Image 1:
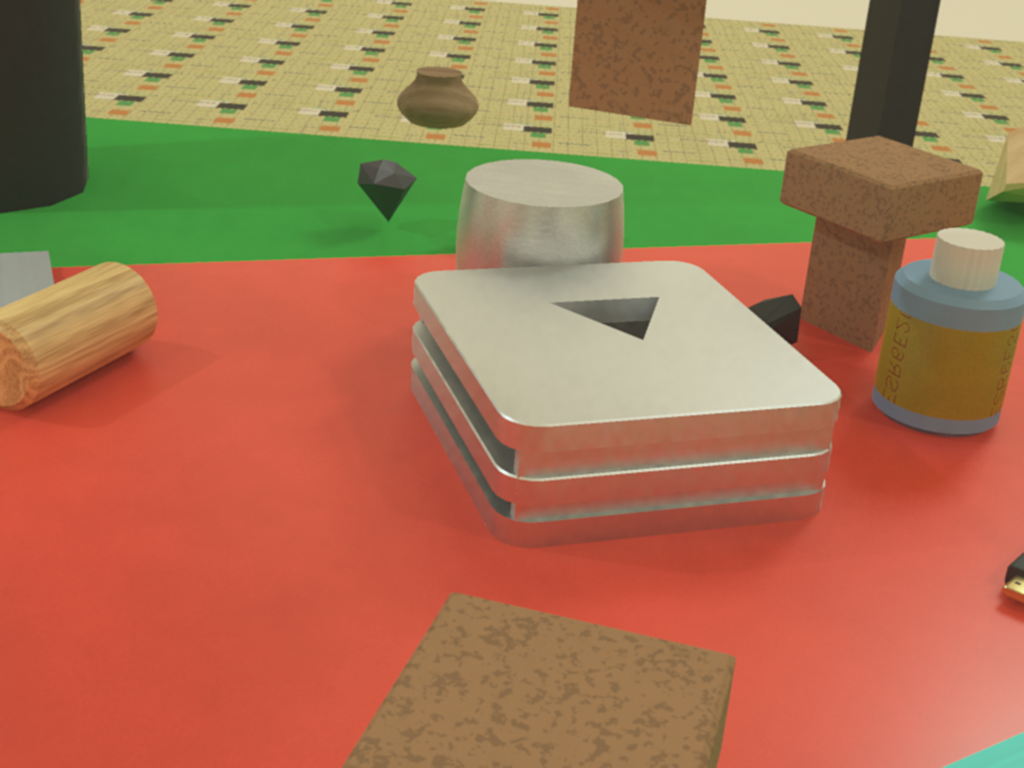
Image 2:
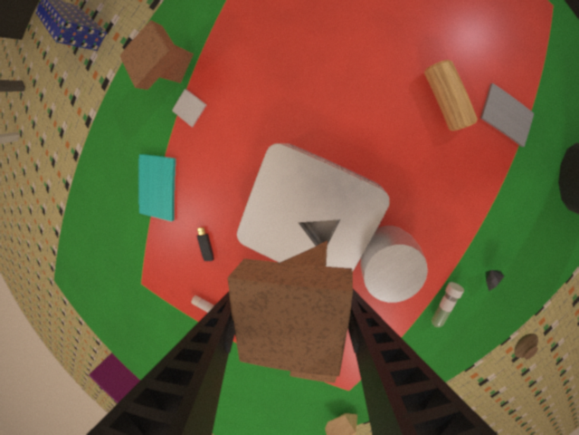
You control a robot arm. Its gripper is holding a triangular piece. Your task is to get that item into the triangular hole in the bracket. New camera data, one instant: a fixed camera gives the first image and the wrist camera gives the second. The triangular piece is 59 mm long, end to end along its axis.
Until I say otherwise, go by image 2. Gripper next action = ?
Roll the triangular piece 22° clockwise, as seen from its rear end. Then guide it straight in.
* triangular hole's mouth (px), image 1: (617, 312)
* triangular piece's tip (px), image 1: (639, 108)
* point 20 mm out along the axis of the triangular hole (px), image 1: (624, 243)
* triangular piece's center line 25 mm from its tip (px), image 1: (649, 8)
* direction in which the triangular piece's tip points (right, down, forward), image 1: [-0.07, 0.90, 0.42]
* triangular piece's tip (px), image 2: (309, 266)
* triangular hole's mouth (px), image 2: (320, 232)
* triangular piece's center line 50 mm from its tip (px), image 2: (291, 321)
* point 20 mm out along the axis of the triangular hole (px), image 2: (317, 242)
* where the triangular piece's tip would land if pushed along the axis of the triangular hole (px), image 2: (320, 232)
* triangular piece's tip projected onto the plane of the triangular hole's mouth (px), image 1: (617, 312)
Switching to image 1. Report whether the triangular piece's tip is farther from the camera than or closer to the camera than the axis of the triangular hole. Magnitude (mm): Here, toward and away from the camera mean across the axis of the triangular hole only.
0 mm
